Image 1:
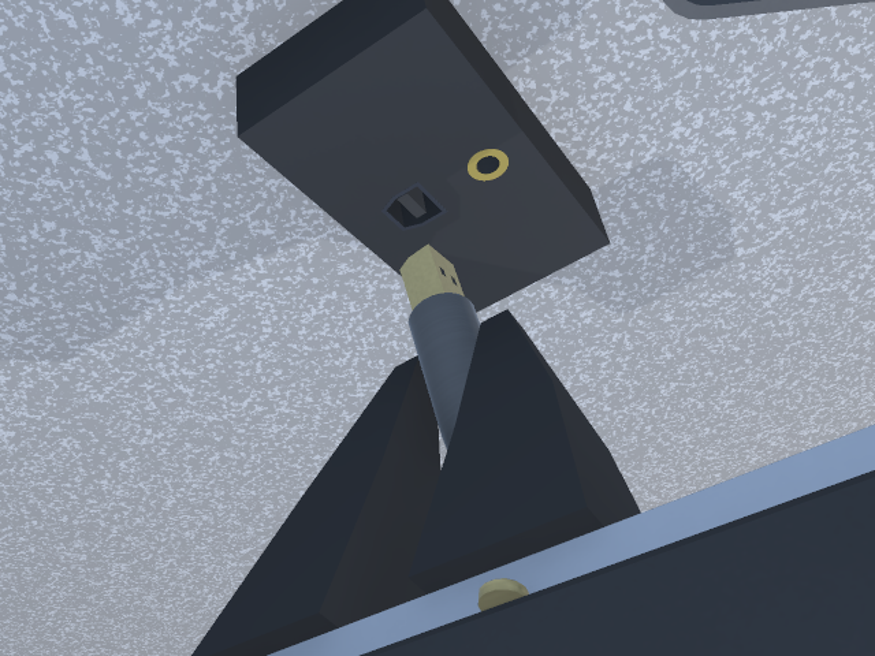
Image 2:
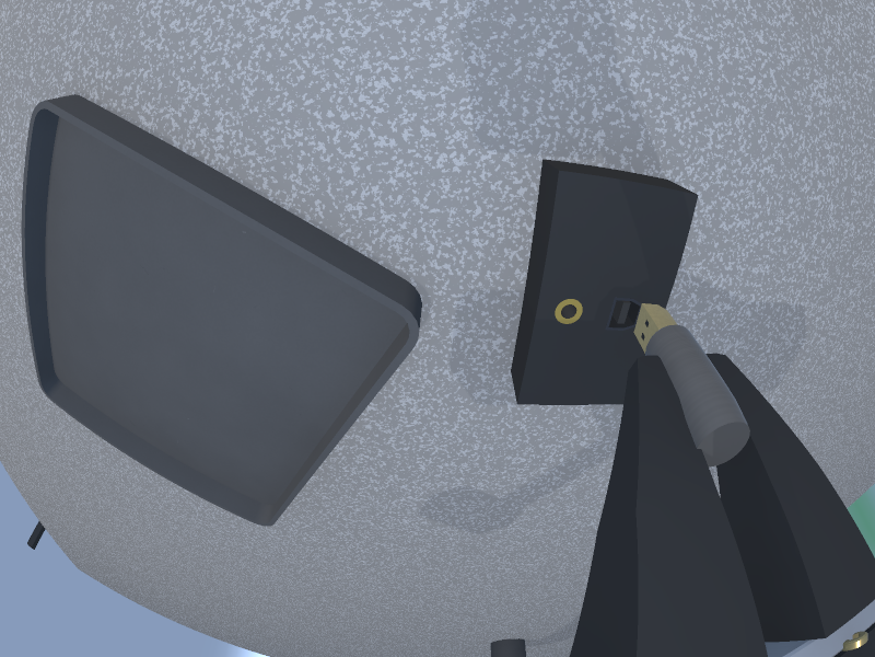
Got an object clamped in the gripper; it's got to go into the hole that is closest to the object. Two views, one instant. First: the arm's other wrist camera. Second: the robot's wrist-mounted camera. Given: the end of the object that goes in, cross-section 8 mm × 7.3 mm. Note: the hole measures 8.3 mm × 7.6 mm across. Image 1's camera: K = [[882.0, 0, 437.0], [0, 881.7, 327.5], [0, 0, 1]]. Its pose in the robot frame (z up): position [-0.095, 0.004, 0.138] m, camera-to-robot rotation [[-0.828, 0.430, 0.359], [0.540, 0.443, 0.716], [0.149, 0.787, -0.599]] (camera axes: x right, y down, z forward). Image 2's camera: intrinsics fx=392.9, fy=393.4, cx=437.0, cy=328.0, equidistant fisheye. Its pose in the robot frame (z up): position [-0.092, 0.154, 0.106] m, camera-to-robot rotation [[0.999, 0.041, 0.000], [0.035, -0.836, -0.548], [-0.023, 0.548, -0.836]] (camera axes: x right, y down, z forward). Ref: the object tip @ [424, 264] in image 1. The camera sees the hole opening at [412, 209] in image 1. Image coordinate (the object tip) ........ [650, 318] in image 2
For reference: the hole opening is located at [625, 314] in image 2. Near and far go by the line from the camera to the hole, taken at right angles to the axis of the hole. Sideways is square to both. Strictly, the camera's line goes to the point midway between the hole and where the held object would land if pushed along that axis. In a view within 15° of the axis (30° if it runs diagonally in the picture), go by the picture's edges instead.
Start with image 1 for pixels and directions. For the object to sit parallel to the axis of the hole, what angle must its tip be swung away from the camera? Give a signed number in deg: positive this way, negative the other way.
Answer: -1.3
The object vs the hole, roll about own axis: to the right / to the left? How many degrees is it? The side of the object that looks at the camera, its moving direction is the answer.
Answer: Left, 2.0°
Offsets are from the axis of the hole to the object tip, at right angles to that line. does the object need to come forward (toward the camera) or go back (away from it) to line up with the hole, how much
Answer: forward, 5.1 mm
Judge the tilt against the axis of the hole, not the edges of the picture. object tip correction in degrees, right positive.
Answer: 5.5
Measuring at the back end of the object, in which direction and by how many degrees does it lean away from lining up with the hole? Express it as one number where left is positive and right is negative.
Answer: -5.5°
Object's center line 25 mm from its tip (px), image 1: [460, 373]
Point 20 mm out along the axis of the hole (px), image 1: [428, 293]
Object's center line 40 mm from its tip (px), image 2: [720, 441]
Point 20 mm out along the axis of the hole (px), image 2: [655, 361]
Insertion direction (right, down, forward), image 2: [0.02, -0.55, 0.84]
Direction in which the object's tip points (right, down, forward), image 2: [0.12, -0.52, 0.85]
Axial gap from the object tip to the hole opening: 9.2 mm
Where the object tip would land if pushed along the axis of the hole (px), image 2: [636, 299]
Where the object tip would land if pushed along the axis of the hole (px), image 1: [417, 227]
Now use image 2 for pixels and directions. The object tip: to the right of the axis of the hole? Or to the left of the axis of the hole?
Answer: Right
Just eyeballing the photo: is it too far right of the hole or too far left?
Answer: It's too far right.
